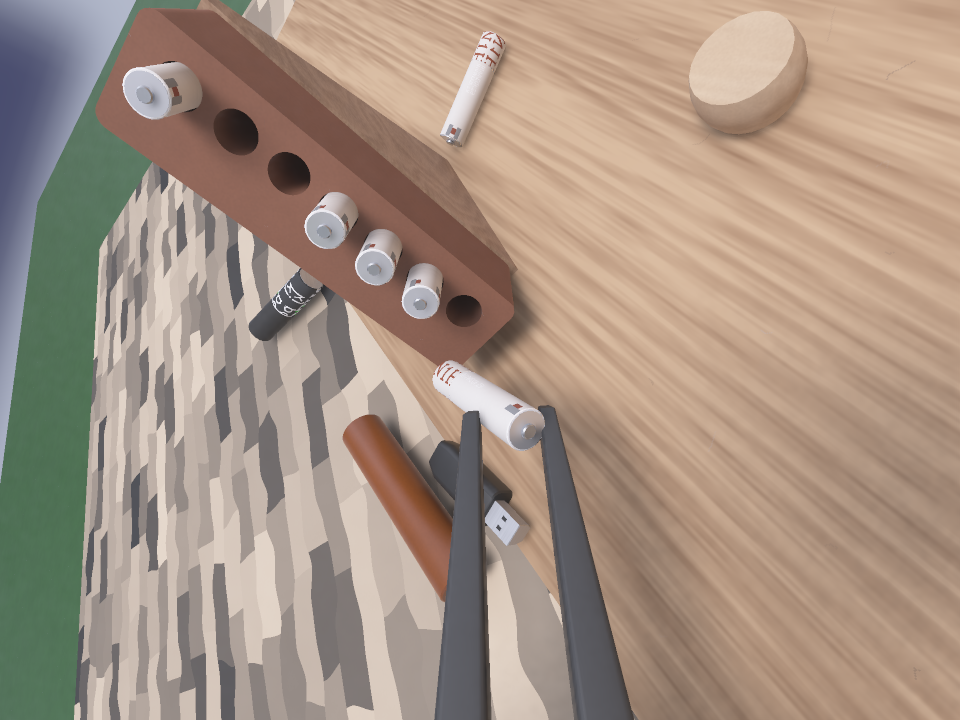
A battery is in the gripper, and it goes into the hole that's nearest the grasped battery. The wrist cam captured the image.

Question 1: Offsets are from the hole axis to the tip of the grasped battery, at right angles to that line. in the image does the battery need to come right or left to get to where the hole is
right
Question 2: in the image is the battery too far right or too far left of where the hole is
too far left
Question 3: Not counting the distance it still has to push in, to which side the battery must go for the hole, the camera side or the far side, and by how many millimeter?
To the camera side, 13.9 mm.
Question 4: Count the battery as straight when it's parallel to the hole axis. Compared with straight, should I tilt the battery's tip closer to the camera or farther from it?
Closer to the camera.
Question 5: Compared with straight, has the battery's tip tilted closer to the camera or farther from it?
Farther from the camera.
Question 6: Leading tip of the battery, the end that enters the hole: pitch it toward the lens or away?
Toward the lens
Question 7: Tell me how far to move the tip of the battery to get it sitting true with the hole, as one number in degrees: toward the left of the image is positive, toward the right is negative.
-26°
